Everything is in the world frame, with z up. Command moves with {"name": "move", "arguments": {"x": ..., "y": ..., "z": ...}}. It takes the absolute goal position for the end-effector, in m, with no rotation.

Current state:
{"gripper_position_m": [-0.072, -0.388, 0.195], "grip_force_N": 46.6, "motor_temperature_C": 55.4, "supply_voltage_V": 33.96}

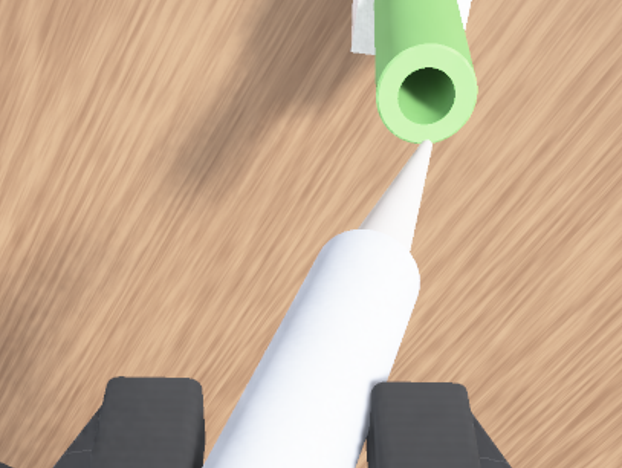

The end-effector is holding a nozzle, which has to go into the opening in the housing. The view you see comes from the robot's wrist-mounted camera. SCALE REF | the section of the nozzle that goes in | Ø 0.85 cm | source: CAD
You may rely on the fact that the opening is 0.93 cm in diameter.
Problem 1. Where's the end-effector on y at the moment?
-0.388 m
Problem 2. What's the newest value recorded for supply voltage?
33.96 V
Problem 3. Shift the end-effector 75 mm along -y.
{"name": "move", "arguments": {"x": -0.072, "y": -0.463, "z": 0.195}}
